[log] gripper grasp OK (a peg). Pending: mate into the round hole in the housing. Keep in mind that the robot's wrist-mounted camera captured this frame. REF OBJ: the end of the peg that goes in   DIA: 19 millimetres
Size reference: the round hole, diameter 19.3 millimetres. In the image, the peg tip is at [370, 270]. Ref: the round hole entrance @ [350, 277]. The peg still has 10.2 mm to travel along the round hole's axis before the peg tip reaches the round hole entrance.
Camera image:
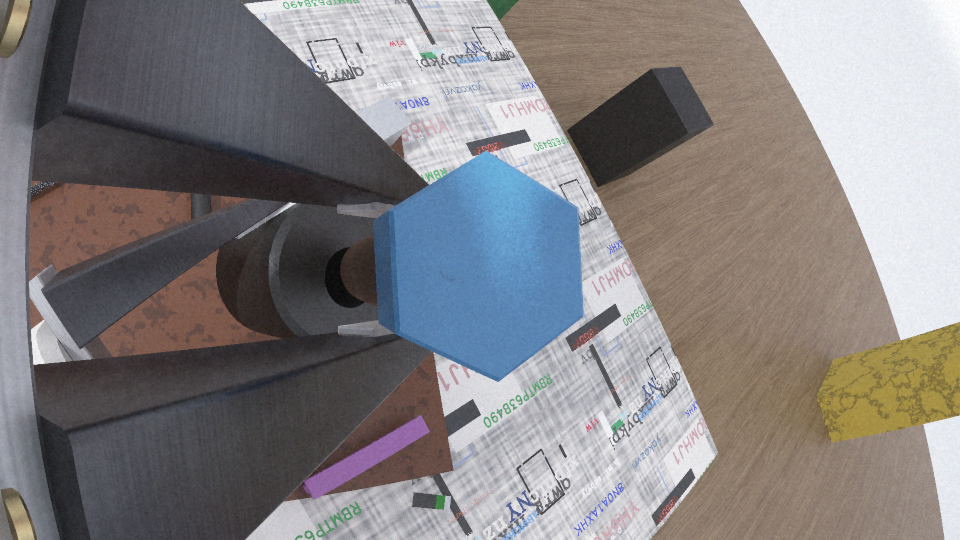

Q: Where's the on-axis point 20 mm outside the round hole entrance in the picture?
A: [388, 278]
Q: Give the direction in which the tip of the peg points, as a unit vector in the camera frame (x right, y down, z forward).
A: [-0.33, 0.00, 0.94]
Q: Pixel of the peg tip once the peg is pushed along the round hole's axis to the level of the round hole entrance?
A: [352, 270]
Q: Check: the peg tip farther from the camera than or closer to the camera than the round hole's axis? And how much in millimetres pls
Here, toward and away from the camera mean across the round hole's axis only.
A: Farther, 0.6 mm
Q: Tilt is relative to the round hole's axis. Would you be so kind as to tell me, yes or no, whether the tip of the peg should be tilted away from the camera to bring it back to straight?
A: No
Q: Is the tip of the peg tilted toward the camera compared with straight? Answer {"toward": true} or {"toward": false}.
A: {"toward": false}
